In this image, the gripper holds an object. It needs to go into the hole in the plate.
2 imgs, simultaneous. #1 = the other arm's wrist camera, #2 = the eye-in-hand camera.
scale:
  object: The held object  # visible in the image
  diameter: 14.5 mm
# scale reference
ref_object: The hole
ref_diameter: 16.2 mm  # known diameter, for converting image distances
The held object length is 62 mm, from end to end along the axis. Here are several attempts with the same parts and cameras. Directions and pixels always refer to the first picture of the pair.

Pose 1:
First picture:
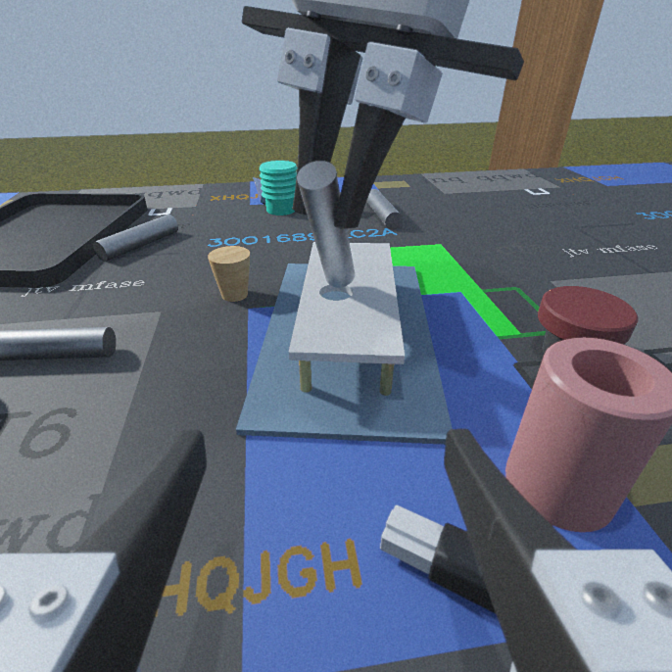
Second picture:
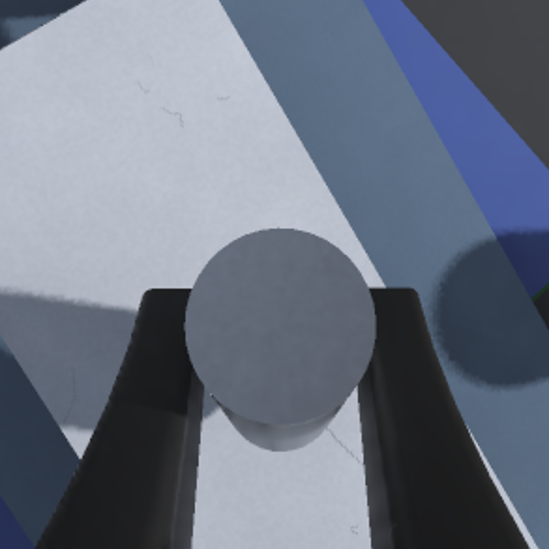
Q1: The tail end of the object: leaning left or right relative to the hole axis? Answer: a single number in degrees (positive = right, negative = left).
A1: -8

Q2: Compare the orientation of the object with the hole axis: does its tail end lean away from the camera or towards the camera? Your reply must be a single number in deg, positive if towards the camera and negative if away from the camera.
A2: 27

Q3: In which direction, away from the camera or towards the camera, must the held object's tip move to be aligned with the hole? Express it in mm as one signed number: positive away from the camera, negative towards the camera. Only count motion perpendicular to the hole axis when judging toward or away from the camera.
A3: -6

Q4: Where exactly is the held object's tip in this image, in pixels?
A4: [340, 275]

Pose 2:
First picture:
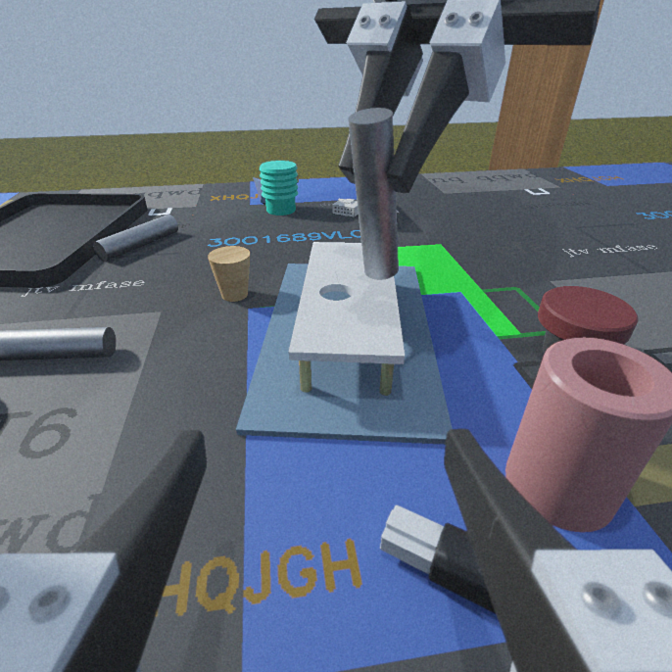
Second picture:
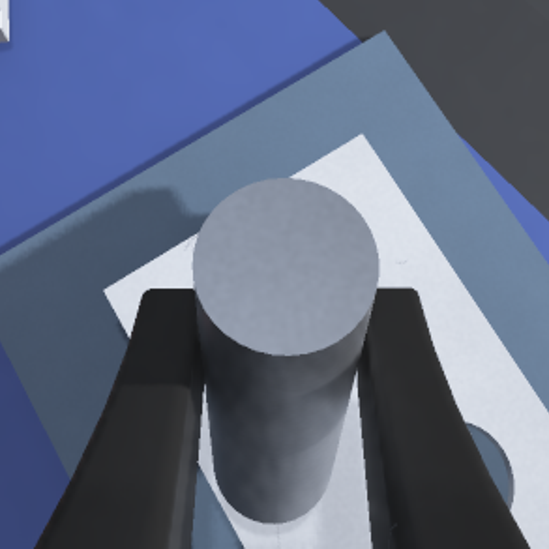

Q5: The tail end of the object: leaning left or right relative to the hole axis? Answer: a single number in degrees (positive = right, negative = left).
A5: -7

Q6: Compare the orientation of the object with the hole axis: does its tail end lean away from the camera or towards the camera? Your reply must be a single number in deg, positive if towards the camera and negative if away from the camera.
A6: 10

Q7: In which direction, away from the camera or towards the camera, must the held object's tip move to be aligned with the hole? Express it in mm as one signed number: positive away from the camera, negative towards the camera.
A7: 15

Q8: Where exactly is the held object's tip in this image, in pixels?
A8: [381, 269]

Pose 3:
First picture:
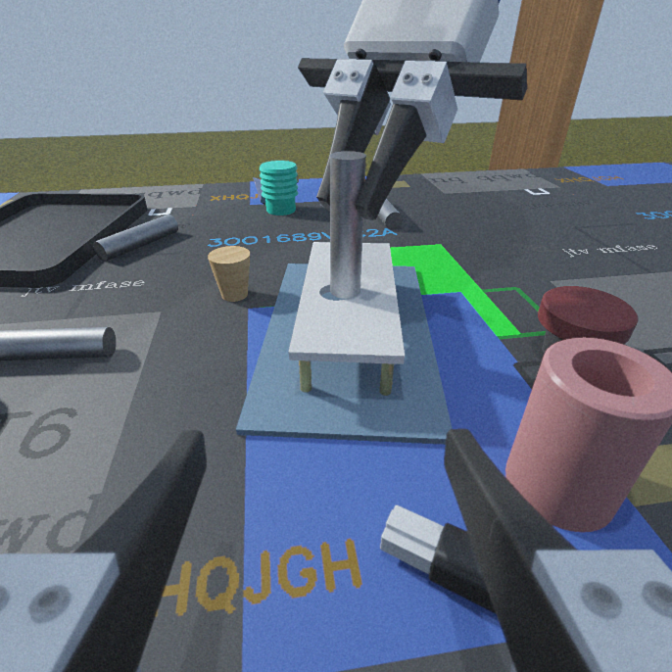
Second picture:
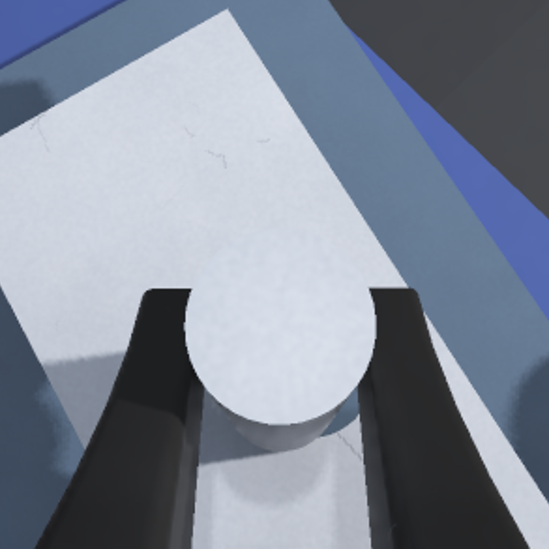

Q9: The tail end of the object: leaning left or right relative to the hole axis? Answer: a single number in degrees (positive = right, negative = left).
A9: 0

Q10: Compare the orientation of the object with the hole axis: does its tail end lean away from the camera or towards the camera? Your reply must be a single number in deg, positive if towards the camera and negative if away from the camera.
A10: 0

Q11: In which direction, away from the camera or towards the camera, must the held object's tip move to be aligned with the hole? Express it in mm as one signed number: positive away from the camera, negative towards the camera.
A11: 0

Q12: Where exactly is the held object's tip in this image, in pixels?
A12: [345, 290]

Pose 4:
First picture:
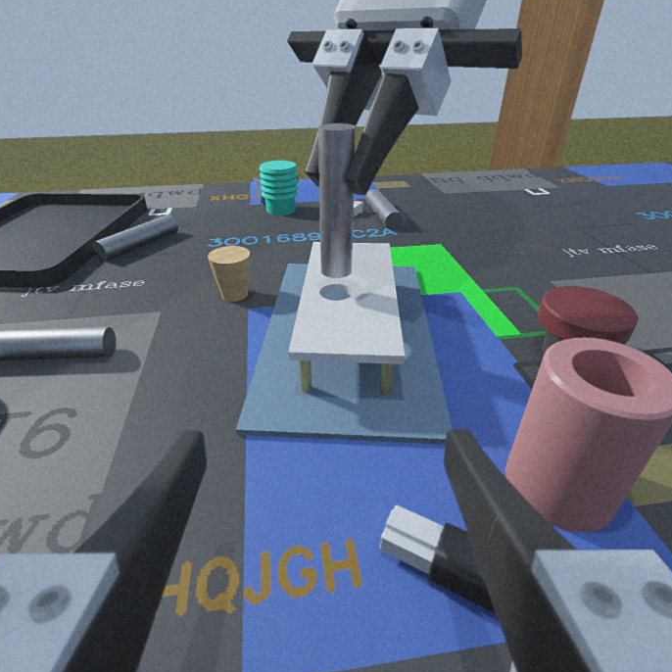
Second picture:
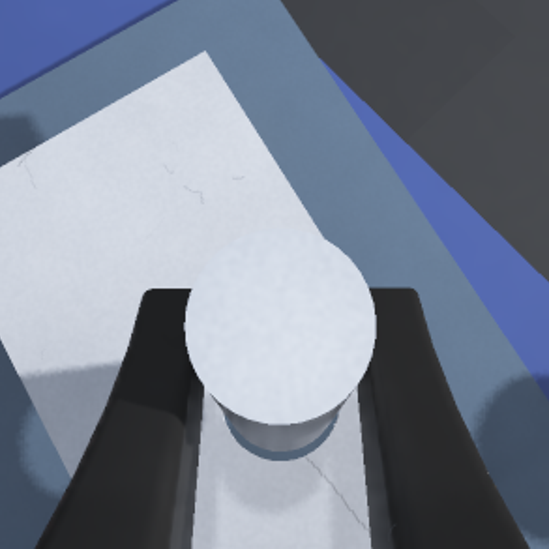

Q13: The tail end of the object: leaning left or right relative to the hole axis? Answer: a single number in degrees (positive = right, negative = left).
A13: 0

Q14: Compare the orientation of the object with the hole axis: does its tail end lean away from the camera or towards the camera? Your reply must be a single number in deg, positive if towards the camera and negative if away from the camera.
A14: 0

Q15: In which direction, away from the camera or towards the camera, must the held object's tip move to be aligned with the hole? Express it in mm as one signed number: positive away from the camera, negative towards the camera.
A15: 0

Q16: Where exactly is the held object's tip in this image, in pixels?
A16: [336, 271]

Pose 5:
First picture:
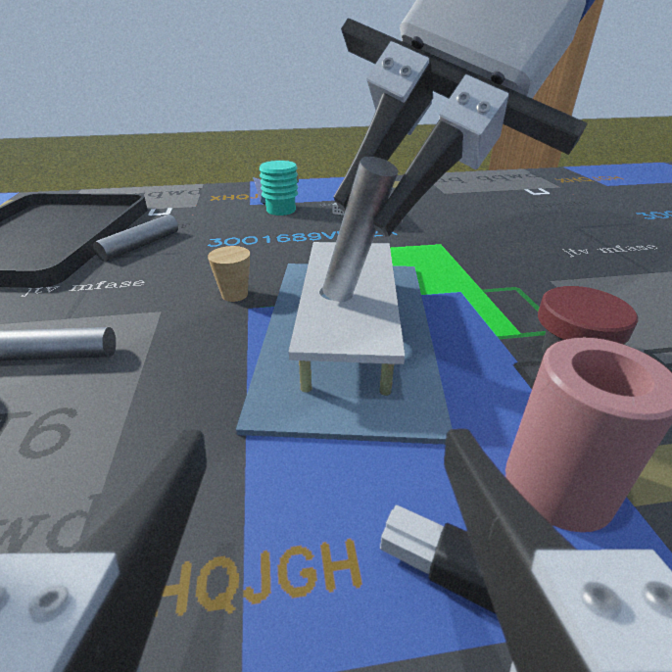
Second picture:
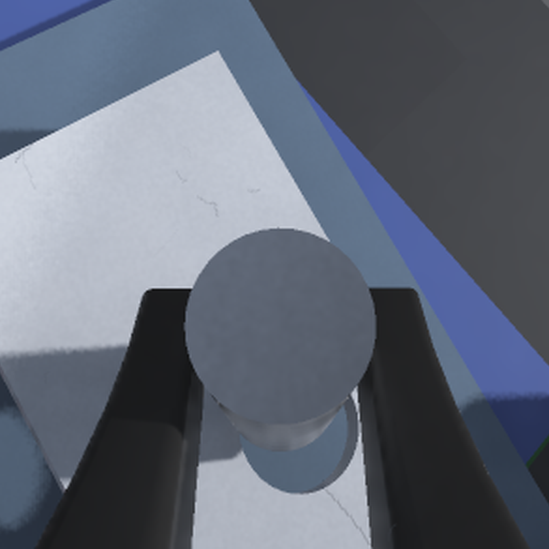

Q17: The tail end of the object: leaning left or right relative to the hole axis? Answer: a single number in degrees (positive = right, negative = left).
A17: 14

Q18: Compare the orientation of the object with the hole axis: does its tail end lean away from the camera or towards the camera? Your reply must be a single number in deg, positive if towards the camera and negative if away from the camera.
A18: 11

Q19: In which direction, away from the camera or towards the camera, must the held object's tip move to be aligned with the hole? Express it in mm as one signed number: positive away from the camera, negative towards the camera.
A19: 5

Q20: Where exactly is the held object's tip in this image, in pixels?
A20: [337, 291]

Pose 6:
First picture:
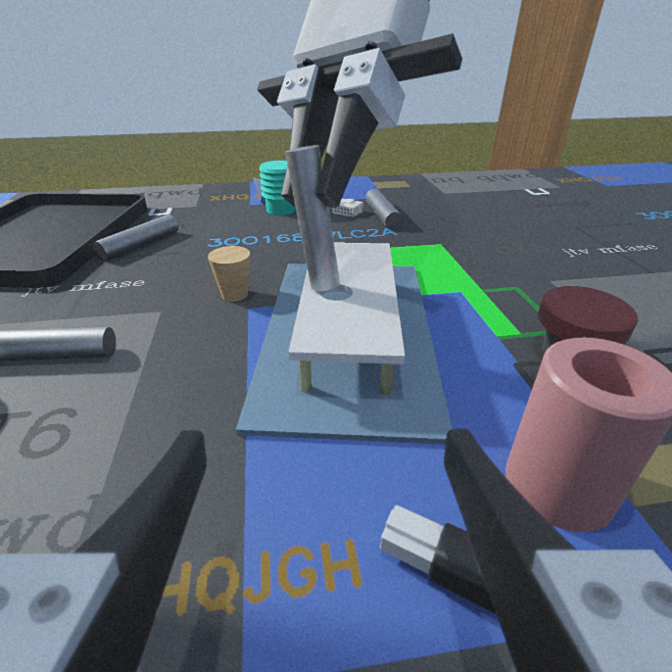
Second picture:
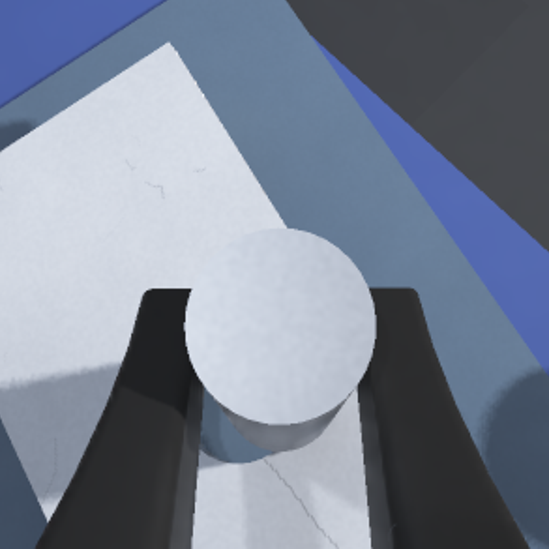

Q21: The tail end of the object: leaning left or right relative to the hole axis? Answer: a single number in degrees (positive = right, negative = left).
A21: -9

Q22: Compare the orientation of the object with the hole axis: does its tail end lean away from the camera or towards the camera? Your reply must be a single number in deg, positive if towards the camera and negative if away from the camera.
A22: -7

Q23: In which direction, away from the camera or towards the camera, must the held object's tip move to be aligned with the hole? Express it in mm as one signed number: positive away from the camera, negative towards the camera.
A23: -3

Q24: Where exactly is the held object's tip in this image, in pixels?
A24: [325, 284]
